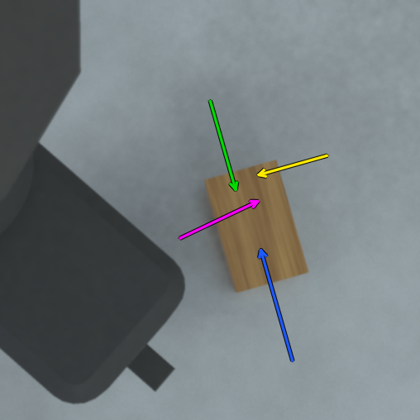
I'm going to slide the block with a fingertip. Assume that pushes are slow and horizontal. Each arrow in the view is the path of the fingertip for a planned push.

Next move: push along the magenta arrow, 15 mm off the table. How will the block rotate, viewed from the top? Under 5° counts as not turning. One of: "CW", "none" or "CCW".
CW
